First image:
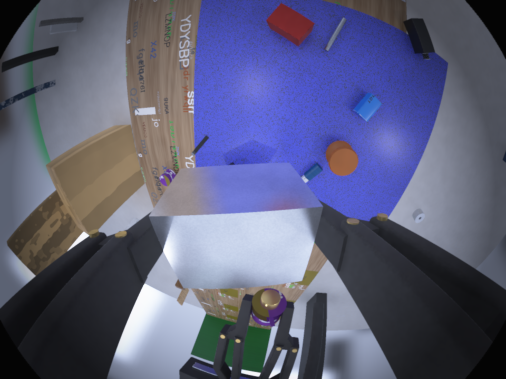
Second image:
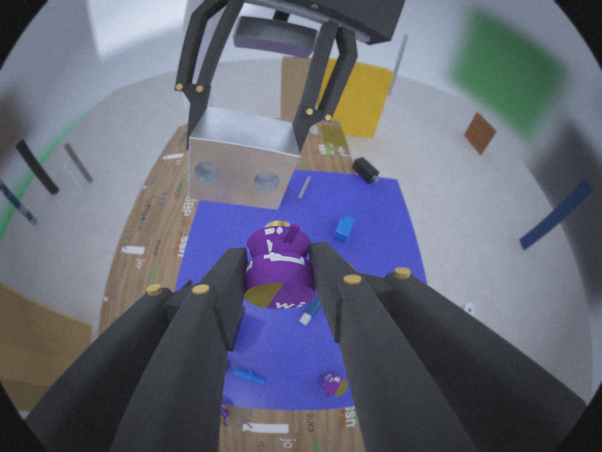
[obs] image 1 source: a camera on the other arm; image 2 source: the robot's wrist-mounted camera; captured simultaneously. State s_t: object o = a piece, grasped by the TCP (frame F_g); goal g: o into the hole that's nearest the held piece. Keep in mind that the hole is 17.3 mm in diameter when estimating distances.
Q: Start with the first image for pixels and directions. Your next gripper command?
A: Tilt the piece's tail end 4.5 degrees to the right and 2.5 degrees further from the camera, pivoting on its tip. Move the piece 0.0044 m to the left and 0.0074 m further from the camera. Then slide it straight in.
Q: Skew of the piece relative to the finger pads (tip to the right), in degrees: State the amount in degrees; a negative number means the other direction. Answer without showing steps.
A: 2.3
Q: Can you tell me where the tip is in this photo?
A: (271, 297)
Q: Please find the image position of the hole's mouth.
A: (269, 254)
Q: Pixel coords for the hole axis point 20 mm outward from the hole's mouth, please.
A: (268, 271)
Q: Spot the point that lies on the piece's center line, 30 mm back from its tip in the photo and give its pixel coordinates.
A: (266, 311)
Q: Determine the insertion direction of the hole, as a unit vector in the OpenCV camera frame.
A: [-0.02, -0.88, -0.47]
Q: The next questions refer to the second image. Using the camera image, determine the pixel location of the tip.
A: (278, 231)
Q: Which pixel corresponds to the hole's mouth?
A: (266, 181)
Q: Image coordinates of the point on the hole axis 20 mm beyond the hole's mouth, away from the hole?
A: (267, 202)
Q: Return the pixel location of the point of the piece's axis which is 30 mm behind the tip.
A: (279, 287)
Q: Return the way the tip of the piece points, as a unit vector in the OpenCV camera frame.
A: [-0.07, -0.75, 0.66]
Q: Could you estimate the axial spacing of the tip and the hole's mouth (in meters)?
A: 0.0478 m
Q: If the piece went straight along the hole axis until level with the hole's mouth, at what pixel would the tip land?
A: (273, 172)
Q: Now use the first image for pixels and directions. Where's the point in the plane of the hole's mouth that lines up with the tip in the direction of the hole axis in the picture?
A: (275, 263)
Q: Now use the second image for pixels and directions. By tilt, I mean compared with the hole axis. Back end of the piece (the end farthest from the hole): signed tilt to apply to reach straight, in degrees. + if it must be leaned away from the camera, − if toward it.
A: 2.8°
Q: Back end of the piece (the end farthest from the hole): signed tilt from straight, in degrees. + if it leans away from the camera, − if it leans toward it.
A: -2.8°
